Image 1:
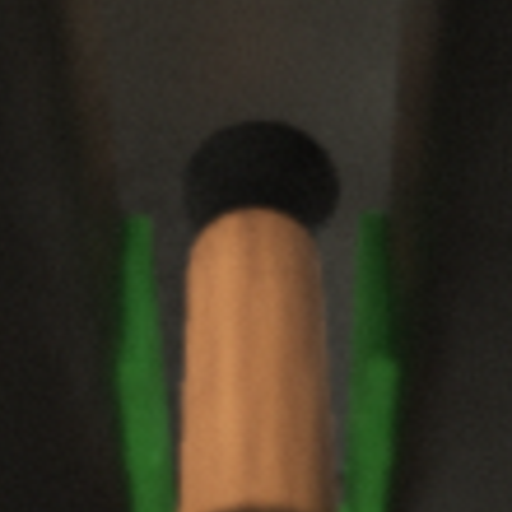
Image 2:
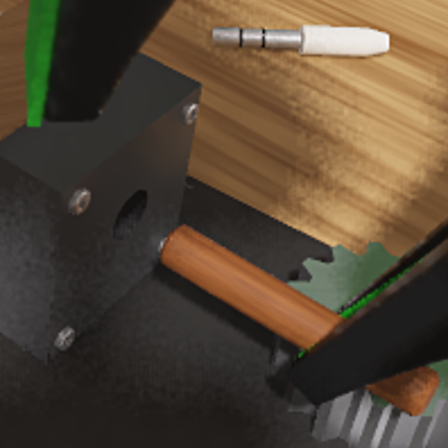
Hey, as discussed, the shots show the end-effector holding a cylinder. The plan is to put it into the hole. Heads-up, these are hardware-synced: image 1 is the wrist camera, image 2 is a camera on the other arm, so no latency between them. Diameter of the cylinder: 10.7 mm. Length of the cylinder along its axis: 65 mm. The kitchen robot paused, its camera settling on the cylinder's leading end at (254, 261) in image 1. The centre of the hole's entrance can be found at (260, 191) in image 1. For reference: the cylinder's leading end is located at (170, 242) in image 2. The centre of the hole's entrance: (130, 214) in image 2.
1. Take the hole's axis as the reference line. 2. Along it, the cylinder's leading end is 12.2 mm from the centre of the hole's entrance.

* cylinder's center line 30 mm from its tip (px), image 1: (258, 463)
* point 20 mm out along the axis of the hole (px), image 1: (262, 302)
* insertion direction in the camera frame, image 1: [-0.06, -0.63, 0.78]
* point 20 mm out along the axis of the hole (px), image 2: (199, 256)
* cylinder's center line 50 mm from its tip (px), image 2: (363, 357)
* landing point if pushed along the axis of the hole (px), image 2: (128, 217)
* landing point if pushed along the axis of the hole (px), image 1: (254, 196)

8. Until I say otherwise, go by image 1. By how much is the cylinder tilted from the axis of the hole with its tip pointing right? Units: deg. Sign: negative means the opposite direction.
0
